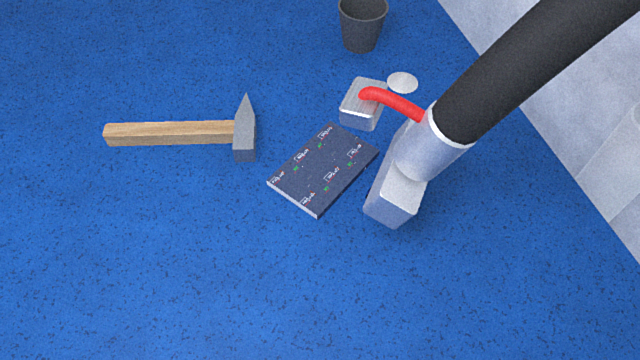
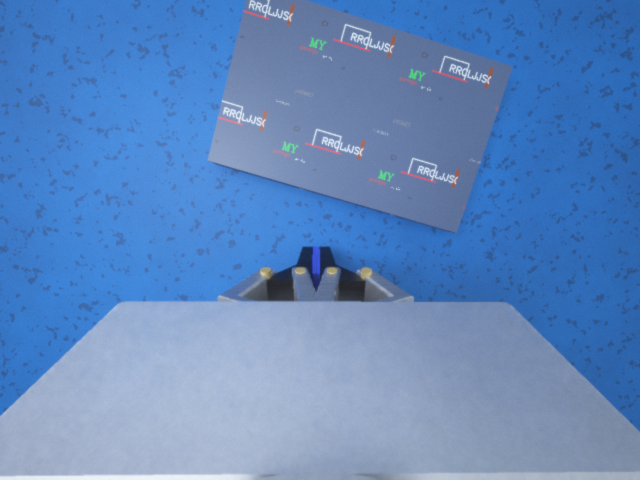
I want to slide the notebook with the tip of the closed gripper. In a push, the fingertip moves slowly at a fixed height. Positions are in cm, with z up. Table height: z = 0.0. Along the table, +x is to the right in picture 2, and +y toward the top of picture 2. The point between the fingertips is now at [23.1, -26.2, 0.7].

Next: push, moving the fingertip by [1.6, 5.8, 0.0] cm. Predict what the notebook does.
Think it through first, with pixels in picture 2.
The push goes from [316, 265] to [345, 159].
In picture 2, it goes mostly up.
The center of mass is at [356, 117].
The push's line passes through the center of mass.
Pushing up, through the center of mass, slides it with almost no turn.
Answer: It slides along with almost no turn.

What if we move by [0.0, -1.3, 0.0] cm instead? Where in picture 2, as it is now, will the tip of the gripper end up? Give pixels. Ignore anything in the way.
[316, 288]
